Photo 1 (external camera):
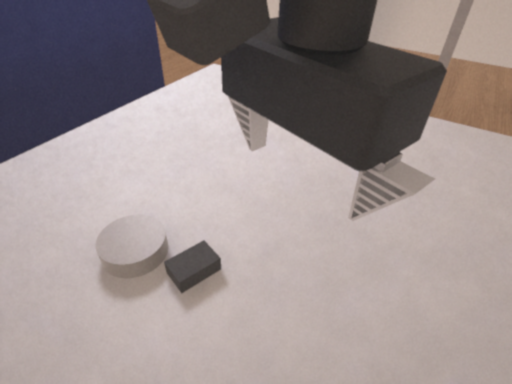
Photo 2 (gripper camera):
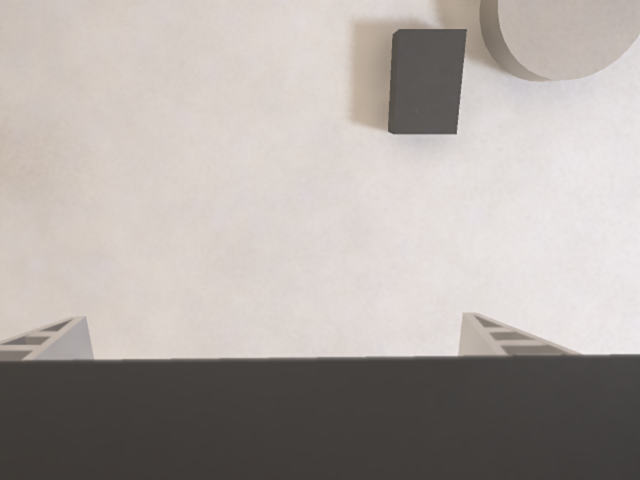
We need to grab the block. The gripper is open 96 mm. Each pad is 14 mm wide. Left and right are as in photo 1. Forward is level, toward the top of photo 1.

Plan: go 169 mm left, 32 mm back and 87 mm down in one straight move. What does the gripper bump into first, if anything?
Nothing
